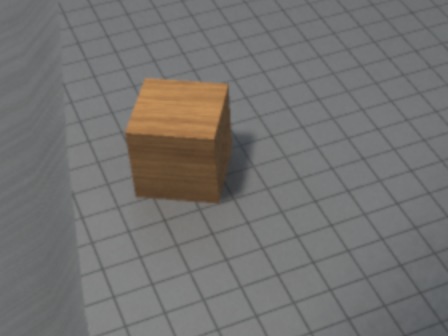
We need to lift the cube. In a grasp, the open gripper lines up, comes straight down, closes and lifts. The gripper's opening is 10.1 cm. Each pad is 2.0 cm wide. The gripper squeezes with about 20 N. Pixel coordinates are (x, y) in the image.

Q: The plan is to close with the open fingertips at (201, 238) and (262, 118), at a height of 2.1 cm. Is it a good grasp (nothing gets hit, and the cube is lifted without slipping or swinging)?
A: No.
